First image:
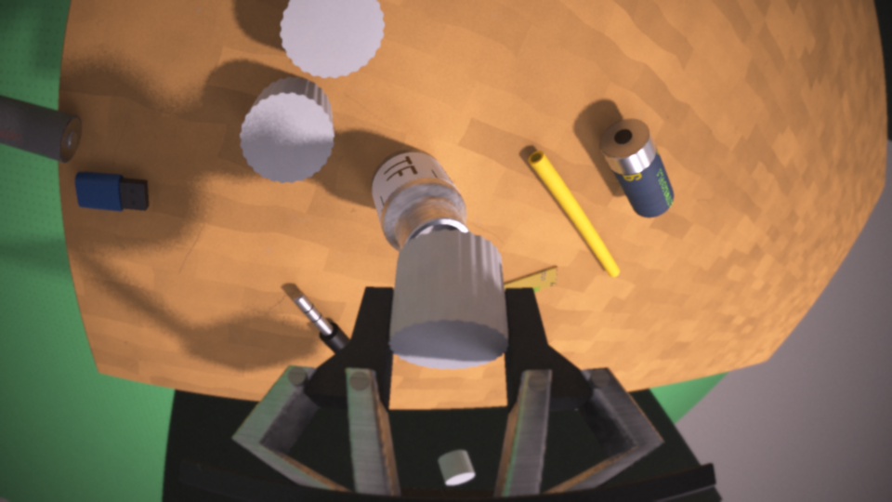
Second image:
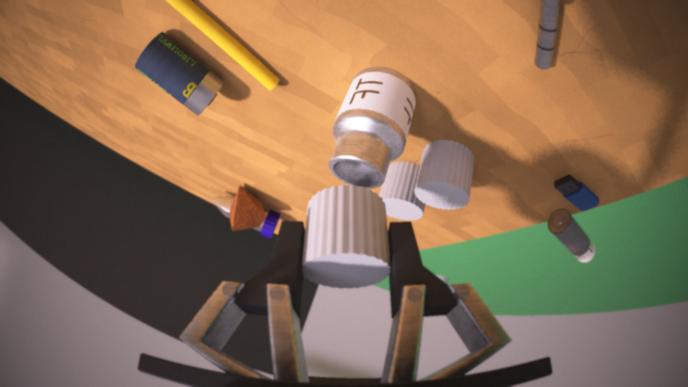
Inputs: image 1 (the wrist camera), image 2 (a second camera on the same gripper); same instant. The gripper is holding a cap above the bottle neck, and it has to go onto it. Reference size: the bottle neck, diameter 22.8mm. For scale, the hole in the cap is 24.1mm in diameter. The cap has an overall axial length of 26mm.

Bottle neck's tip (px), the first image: (438, 248)
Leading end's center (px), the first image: (449, 264)
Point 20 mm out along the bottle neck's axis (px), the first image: (458, 289)
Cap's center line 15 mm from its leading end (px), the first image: (449, 309)
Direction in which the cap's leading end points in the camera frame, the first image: [0.02, -0.77, 0.64]
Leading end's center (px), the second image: (346, 210)
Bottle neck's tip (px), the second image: (355, 174)
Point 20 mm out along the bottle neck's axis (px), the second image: (339, 220)
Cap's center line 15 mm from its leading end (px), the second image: (346, 244)
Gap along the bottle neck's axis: 13.5 mm
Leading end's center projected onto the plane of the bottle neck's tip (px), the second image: (356, 180)
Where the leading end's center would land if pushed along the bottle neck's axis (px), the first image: (436, 237)

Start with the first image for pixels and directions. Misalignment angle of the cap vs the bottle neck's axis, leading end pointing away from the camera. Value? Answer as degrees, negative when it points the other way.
-8

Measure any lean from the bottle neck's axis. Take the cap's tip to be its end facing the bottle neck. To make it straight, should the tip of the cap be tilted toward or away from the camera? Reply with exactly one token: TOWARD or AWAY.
AWAY

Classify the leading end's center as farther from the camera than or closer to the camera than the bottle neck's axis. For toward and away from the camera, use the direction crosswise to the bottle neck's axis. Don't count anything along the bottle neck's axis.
Closer

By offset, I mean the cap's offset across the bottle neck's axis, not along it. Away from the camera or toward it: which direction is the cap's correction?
Away from the camera.

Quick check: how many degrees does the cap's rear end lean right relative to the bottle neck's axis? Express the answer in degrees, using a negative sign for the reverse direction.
-21

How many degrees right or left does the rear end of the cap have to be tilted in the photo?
21° right.

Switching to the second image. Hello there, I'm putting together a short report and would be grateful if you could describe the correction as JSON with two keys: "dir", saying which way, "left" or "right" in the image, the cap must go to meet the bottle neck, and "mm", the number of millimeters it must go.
{"dir": "left", "mm": 1.1}

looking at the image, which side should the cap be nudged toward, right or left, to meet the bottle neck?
left
